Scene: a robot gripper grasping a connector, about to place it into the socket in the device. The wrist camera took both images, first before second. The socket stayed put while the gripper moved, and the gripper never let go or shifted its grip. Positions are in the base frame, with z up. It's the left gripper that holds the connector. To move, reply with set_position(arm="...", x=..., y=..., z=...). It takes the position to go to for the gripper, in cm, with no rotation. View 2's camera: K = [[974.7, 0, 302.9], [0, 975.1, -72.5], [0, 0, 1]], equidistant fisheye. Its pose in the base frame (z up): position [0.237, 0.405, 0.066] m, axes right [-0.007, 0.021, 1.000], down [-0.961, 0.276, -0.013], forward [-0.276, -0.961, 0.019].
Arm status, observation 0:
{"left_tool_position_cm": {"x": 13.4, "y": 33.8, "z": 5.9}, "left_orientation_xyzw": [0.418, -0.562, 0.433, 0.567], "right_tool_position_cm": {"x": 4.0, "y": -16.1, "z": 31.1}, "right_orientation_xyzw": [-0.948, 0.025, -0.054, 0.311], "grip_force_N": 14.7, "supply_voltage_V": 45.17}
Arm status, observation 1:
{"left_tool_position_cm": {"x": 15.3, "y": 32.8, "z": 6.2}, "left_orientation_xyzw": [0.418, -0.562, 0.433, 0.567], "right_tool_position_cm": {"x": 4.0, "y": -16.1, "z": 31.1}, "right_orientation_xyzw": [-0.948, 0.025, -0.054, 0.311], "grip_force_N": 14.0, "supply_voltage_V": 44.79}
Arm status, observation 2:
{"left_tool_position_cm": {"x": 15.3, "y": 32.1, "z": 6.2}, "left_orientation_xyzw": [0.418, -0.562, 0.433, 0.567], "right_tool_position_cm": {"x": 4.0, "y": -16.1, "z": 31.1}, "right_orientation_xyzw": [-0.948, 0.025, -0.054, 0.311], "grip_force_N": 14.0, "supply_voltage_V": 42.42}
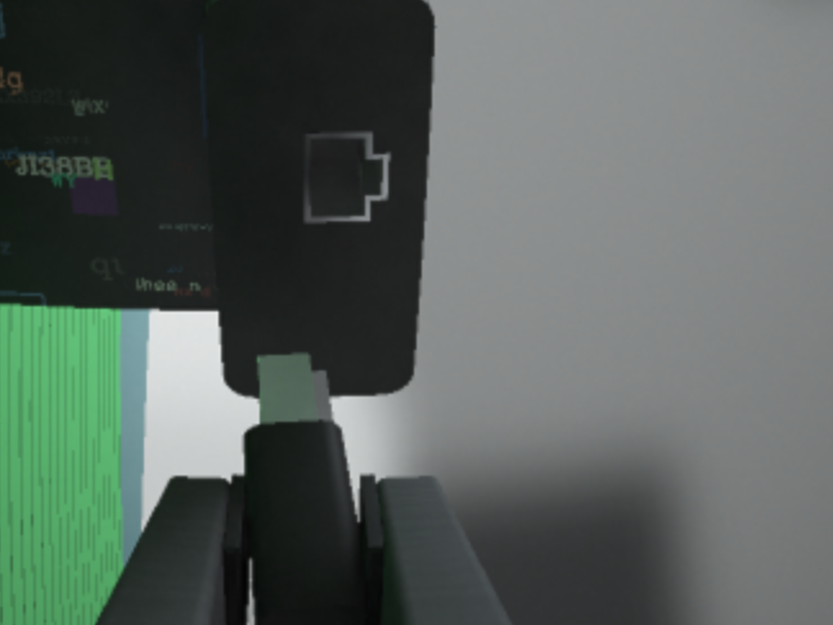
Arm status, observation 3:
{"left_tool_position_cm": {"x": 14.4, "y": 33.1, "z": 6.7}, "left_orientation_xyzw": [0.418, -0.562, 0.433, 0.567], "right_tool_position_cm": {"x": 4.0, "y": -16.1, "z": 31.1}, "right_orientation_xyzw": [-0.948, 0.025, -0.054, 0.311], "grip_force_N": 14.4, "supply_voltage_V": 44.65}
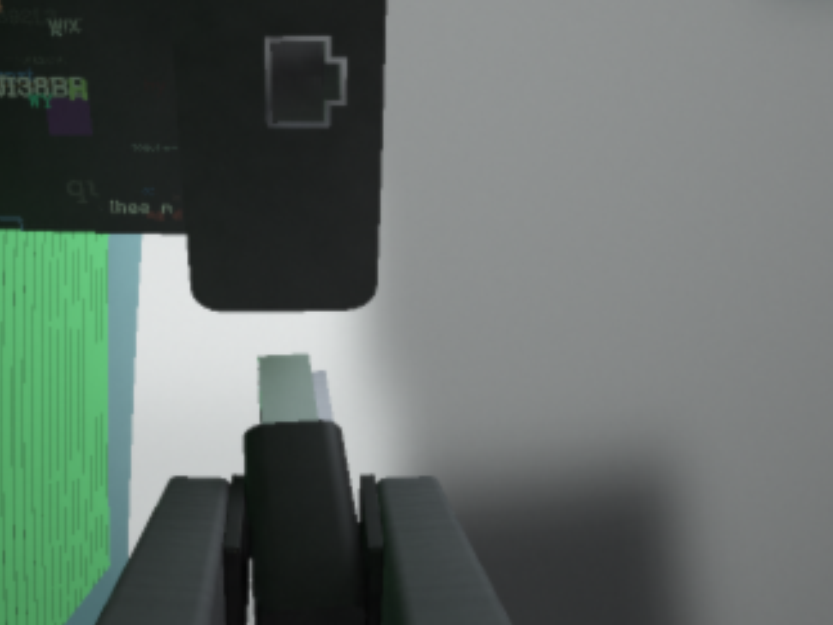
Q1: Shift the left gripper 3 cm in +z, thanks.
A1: set_position(arm="left", x=14.4, y=33.1, z=9.7)
